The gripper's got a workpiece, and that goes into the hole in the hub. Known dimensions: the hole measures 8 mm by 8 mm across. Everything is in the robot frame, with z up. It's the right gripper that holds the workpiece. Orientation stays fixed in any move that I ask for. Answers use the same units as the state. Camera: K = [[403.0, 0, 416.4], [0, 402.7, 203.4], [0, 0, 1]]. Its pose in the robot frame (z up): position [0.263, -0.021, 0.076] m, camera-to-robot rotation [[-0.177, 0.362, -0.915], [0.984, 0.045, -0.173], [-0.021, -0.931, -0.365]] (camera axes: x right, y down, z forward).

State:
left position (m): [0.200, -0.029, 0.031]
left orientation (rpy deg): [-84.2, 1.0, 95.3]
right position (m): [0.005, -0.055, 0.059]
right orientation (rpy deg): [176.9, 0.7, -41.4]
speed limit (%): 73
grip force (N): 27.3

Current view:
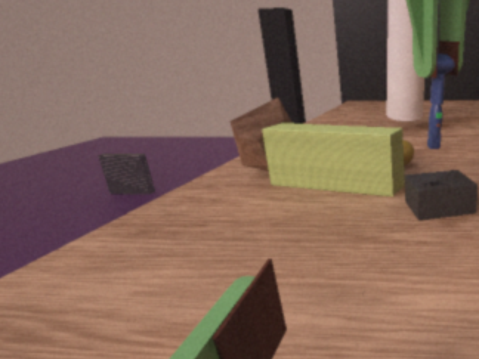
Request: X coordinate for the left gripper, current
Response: 0.200 m
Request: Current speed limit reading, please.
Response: 73%
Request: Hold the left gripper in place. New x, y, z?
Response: [0.200, -0.029, 0.031]
